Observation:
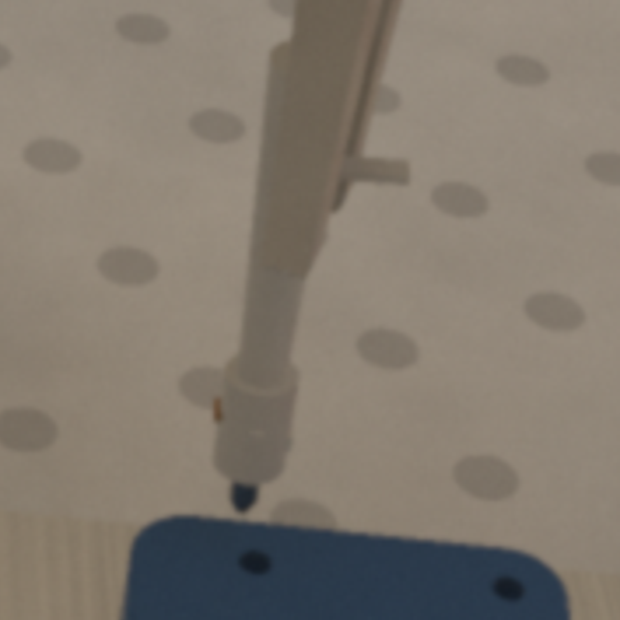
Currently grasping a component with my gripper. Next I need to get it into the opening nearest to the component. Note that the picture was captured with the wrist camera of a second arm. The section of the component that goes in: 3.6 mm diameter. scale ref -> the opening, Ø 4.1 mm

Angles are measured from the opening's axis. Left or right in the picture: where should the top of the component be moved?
Right

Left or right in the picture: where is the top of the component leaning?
Left

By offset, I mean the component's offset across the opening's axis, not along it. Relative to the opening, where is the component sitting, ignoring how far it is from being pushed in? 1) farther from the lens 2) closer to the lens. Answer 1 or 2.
1

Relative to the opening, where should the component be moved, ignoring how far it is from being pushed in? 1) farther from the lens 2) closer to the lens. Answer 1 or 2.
2

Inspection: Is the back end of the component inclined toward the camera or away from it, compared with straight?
The back end is inclined 3° away from the camera.

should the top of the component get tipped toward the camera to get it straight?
yes

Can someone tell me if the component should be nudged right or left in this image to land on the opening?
It should be nudged right.

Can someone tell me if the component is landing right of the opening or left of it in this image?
It's landing left of it.

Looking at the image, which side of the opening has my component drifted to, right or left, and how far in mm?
Left, 3.0 mm
